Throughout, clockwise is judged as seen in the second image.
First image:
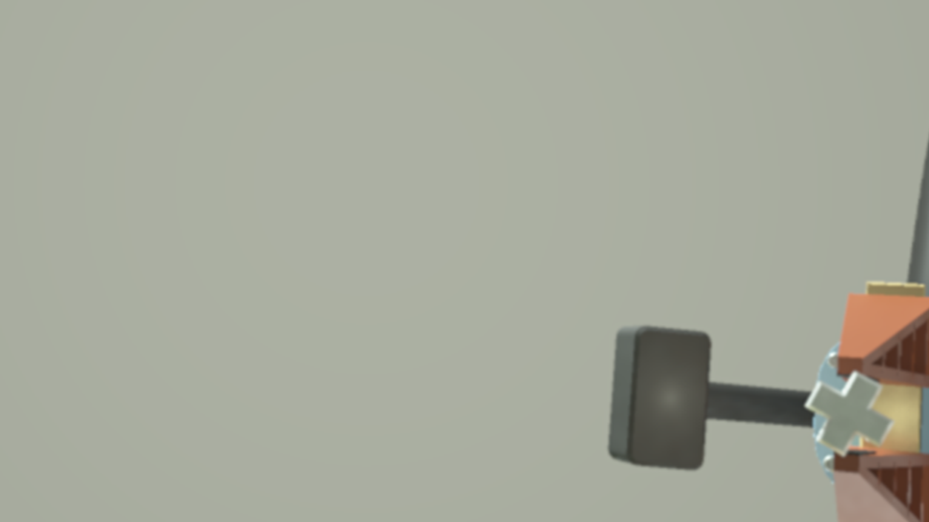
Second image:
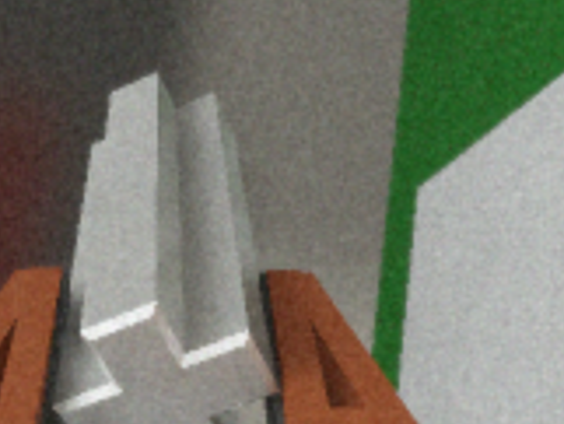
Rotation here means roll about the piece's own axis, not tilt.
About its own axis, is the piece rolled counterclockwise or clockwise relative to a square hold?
Counterclockwise
